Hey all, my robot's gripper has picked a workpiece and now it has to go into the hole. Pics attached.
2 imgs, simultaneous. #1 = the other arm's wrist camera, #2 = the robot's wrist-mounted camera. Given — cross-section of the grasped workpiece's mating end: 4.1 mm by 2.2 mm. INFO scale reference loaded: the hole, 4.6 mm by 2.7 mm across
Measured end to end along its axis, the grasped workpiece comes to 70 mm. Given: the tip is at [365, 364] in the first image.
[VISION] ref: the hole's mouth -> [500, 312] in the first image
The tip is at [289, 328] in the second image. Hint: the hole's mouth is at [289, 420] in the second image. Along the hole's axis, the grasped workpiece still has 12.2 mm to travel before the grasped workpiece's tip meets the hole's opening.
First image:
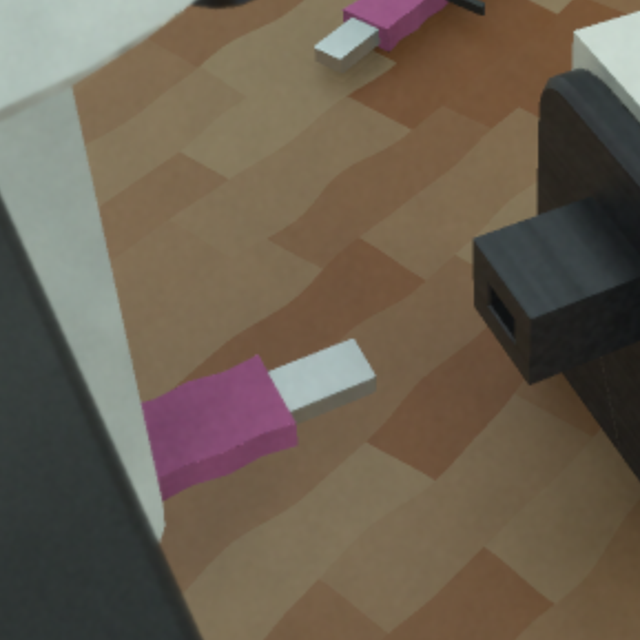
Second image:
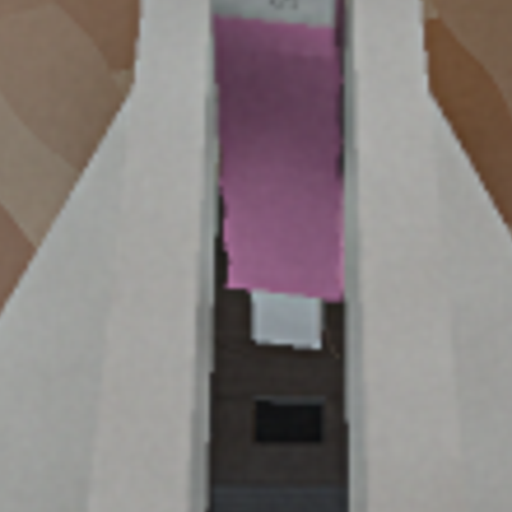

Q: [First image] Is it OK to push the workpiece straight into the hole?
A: No. Roll the workpiece 7 degrees anticlockwise, as seen from its tail end. Then push it straight in.
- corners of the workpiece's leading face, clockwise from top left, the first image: [353, 337], [376, 376], [376, 391], [354, 353]
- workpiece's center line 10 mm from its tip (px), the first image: [246, 412]
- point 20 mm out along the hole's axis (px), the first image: [272, 399]
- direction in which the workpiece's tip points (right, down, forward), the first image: [0.84, -0.37, 0.40]
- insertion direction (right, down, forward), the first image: [0.85, -0.35, 0.39]
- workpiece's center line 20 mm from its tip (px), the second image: [283, 150]
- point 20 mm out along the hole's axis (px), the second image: [292, 263]
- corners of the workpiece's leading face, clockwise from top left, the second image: [260, 307], [324, 314], [320, 349], [254, 341]
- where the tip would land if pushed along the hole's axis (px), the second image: [288, 420]
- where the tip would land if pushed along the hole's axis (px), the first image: [501, 313]
